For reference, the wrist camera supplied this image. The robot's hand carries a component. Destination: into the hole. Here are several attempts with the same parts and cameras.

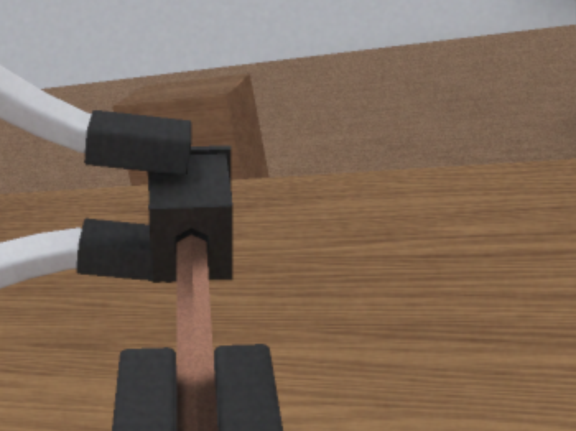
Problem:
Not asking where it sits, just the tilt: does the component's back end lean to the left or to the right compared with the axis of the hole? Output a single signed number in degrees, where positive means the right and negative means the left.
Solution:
0.0
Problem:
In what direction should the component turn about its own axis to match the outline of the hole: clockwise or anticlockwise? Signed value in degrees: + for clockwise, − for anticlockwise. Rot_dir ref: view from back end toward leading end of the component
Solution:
0.0
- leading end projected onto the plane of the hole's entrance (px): (191, 245)
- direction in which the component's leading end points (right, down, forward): [-0.04, -0.41, 0.91]

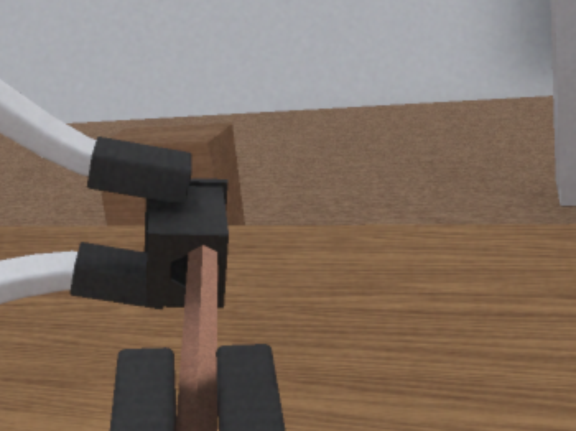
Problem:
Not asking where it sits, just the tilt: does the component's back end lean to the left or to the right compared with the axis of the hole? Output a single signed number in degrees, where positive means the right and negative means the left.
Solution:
-2.8
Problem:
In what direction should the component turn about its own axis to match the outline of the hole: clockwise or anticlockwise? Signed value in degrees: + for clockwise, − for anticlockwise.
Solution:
4.0
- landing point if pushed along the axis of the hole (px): (202, 249)
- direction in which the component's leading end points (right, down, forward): [0.01, -0.35, 0.94]

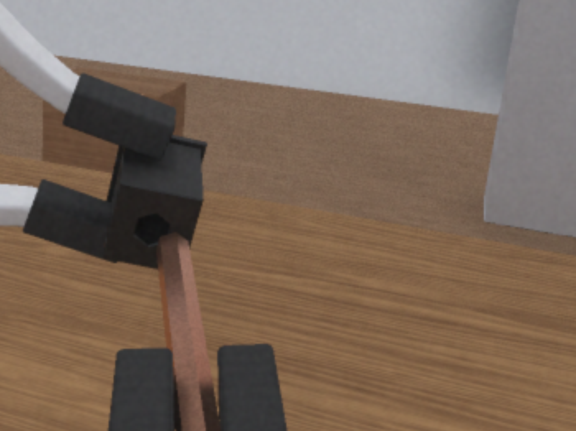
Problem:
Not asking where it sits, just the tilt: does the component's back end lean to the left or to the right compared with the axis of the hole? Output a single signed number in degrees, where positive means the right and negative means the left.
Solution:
4.7
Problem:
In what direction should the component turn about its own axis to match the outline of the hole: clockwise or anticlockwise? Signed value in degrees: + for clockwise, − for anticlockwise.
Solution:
0.7
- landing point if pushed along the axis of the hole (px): (172, 243)
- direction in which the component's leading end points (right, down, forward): [-0.12, -0.43, 0.90]

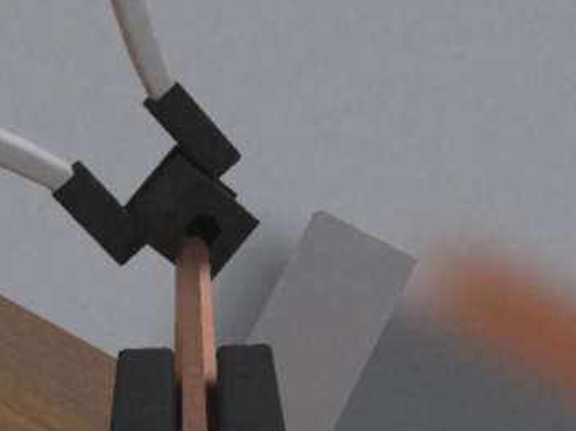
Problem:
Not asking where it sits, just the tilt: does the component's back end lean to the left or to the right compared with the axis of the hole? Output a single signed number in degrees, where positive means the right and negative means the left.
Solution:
-10.4
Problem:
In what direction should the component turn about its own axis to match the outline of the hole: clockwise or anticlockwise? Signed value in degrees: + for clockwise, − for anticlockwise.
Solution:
20.2
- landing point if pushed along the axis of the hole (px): (190, 247)
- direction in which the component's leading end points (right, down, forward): [-0.04, -0.41, 0.91]

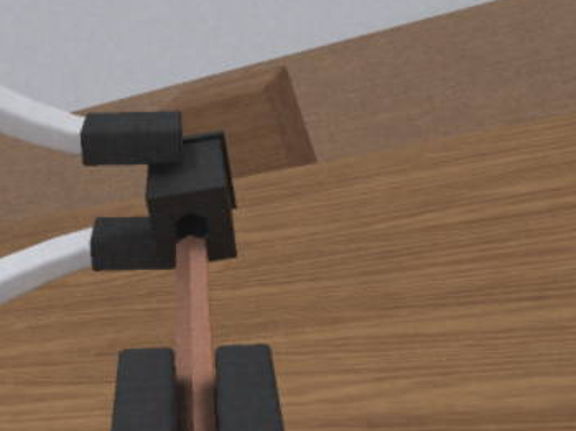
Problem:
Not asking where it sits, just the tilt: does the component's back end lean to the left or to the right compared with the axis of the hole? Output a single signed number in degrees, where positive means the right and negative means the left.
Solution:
0.4
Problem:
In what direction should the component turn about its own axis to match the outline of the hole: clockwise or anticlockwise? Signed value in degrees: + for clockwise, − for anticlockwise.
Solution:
0.0
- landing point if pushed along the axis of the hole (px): (191, 228)
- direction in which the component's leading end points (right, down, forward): [-0.04, -0.41, 0.91]
